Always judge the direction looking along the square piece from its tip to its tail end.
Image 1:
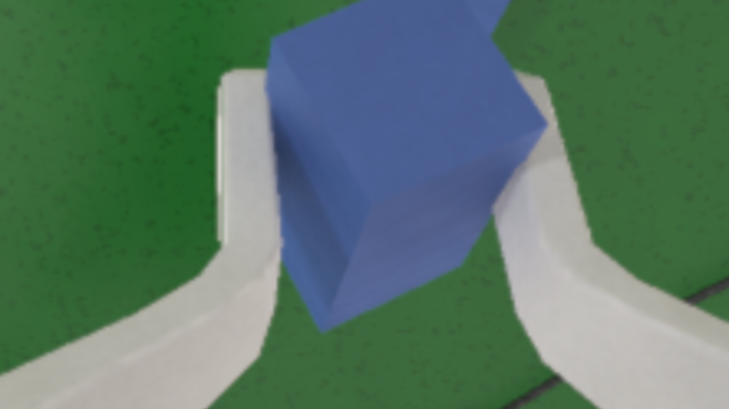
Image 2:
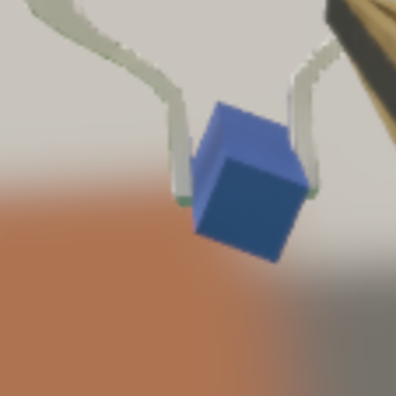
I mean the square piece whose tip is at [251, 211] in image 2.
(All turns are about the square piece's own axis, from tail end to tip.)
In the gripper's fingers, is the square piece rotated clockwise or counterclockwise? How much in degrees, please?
26° clockwise
